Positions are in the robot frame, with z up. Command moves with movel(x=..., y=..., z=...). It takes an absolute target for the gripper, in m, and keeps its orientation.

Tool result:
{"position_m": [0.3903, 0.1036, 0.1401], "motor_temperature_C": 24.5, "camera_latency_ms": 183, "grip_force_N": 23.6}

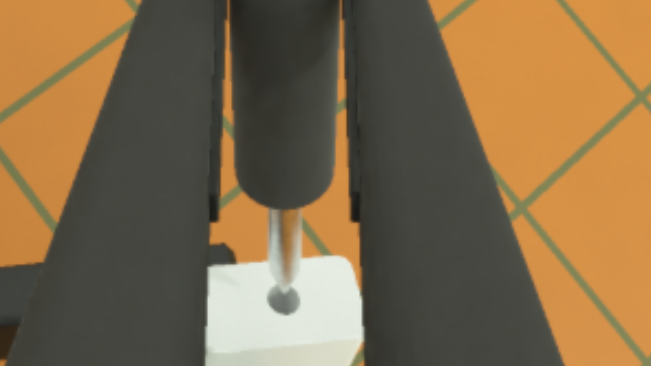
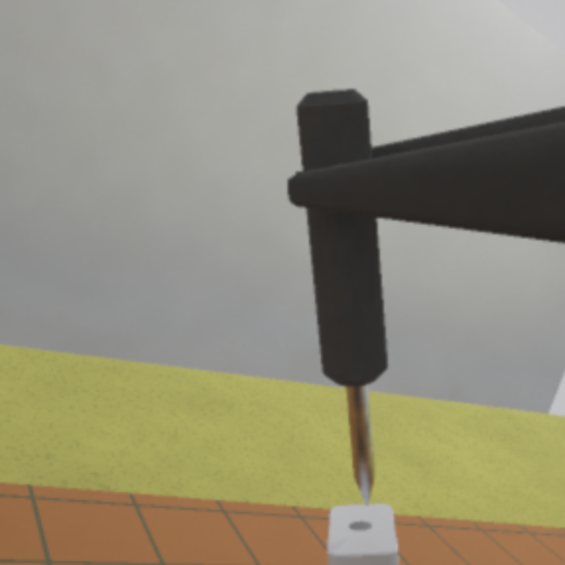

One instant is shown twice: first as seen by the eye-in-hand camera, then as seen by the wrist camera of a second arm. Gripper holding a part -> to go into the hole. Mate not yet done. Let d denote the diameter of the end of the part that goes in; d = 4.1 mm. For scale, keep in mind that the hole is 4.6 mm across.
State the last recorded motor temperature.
24.5 C

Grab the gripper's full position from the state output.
[0.3903, 0.1036, 0.1401]
